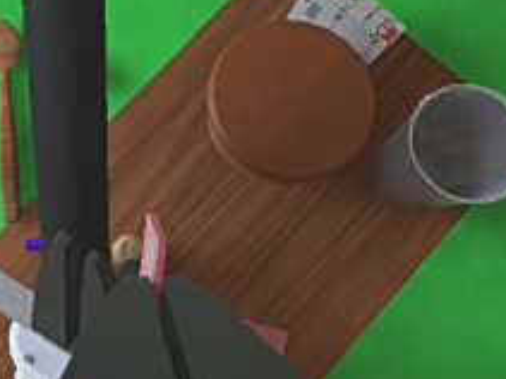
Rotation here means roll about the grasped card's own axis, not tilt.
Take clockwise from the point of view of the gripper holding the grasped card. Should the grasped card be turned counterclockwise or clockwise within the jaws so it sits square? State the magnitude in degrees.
6° counterclockwise

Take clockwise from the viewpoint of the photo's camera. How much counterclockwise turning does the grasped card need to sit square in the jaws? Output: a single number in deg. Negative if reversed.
6
